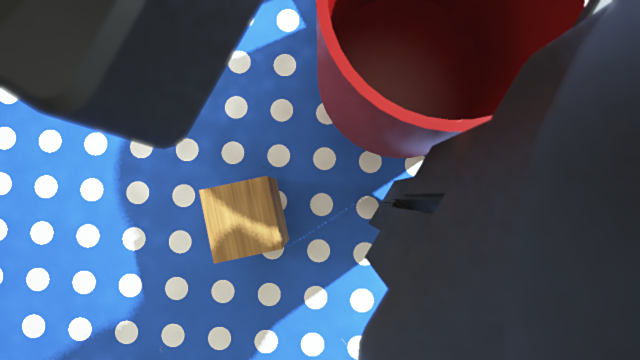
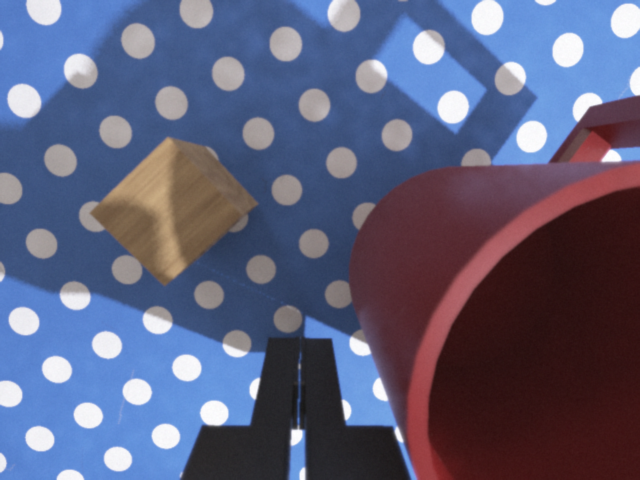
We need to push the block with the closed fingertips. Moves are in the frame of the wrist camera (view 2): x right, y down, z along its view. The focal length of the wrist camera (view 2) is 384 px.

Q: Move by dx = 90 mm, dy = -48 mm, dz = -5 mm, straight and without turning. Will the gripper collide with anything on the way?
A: Yes
